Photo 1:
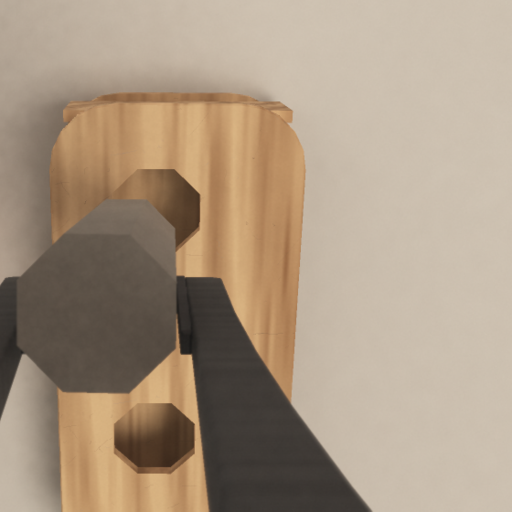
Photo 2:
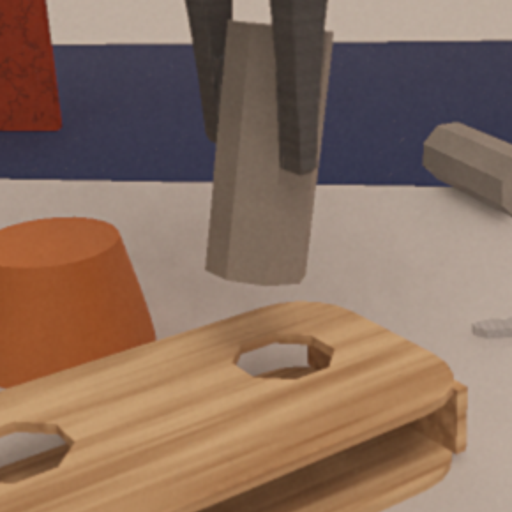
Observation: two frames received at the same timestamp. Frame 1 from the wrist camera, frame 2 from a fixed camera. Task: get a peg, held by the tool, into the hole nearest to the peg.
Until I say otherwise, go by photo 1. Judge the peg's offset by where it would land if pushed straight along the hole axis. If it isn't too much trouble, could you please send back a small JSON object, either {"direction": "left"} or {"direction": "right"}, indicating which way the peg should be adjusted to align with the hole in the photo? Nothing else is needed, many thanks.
{"direction": "right"}
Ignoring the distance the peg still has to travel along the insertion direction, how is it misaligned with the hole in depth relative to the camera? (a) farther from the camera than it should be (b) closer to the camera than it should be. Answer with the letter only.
a
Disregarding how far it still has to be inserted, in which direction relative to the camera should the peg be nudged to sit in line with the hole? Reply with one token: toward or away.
toward
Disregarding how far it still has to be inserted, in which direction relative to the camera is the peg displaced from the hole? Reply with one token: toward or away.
away
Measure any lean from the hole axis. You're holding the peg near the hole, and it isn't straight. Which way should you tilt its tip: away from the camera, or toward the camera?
toward
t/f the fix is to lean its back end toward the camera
false
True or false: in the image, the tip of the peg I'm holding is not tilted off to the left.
True
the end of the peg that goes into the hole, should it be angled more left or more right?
left
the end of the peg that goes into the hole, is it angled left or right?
right
